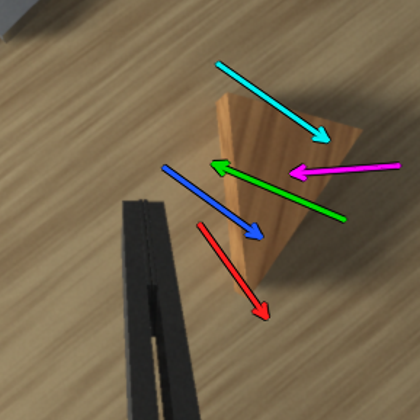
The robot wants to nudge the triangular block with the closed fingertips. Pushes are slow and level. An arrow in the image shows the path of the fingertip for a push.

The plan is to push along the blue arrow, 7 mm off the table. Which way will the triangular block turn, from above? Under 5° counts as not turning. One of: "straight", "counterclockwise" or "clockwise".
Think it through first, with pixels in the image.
The push goes from [164, 167] to [260, 236].
In the image, it goes mostly right.
The center of mass is at [271, 173]. Projected to the push's height, it's at [267, 174].
The push's line passes below the center of mass.
Pushing right, below the center of mass, turns it counterclockwise.
Answer: counterclockwise
